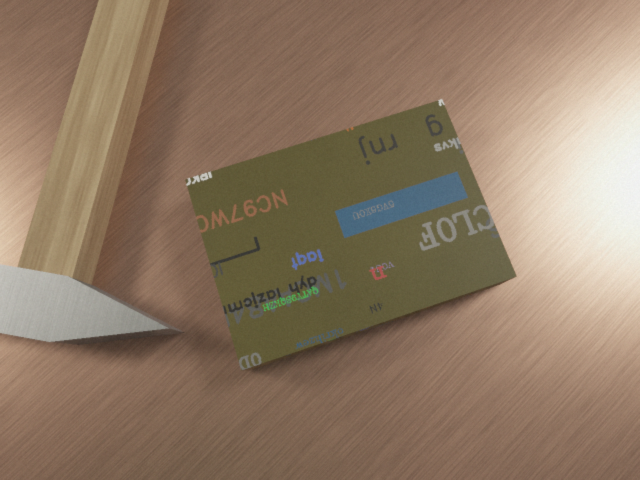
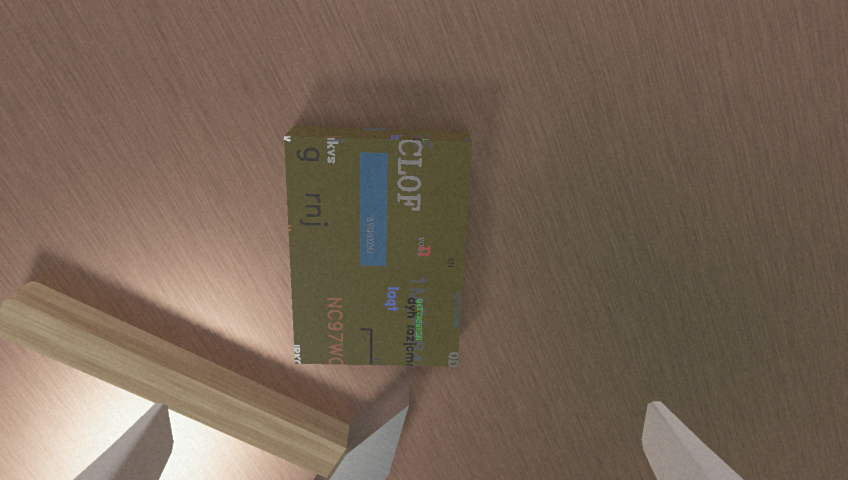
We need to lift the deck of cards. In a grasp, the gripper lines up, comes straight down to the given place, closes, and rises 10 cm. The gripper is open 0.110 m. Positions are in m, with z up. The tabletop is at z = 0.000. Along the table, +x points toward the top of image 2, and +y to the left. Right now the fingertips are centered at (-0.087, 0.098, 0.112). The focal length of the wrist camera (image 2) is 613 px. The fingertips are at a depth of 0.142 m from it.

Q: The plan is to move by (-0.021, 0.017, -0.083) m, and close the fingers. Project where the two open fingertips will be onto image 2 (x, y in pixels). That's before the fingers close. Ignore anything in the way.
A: (215, 326) and (512, 326)

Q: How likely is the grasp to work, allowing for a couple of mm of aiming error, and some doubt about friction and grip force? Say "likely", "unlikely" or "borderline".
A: unlikely

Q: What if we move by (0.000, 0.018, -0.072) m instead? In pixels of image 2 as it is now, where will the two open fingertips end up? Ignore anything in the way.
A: (193, 287) and (517, 288)

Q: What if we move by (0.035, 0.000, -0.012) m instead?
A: (166, 262) and (646, 263)

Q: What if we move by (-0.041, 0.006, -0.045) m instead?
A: (222, 438) and (560, 436)

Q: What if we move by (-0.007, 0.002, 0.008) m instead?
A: (154, 473) and (643, 469)

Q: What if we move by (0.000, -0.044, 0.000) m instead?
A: (363, 421) and (831, 419)

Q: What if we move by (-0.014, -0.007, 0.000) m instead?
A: (207, 470) and (664, 467)

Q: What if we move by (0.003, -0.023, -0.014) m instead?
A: (281, 377) and (714, 375)

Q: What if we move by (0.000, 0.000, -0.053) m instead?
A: (234, 314) and (585, 313)
